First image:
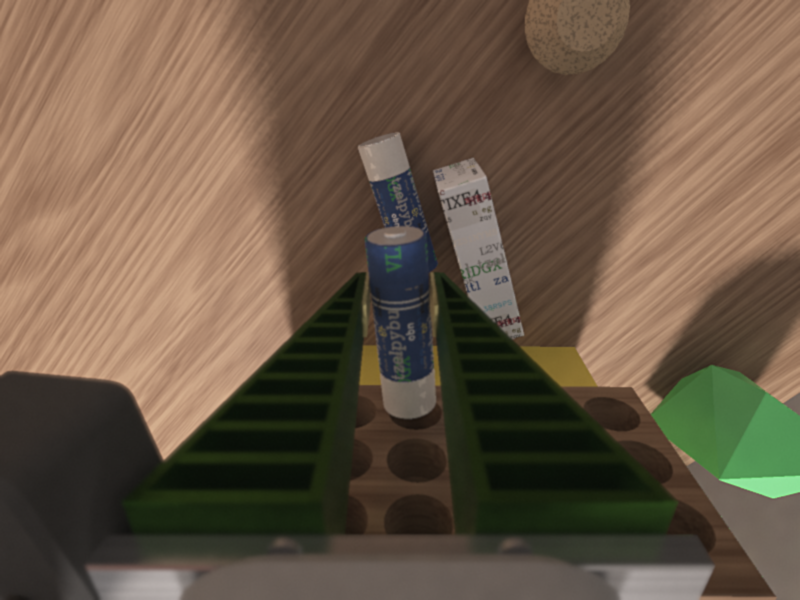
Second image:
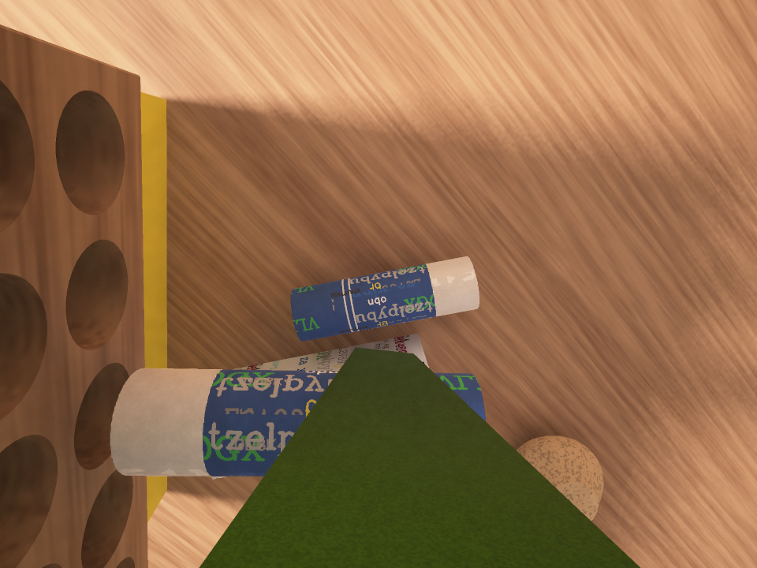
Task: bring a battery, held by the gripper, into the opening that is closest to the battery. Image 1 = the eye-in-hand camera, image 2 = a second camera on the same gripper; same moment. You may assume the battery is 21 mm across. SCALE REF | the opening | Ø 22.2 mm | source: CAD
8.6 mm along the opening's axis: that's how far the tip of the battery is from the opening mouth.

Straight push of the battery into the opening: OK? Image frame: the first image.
No. Swing the battery's rear end 5° to the right, pivoting on its tip. Shift the battery 2.3 mm to the right and 4.7 mm further from the camera. Then guide it straight in.
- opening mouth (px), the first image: (415, 411)
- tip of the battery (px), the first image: (409, 402)
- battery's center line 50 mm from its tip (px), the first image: (399, 288)
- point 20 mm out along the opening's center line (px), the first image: (416, 371)
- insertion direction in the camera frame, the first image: [0.00, 0.90, 0.44]
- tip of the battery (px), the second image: (136, 420)
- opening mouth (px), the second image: (105, 414)
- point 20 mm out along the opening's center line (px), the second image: (199, 422)
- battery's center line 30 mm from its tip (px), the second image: (283, 421)
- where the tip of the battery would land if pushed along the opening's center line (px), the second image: (92, 416)
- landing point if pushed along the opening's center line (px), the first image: (409, 419)
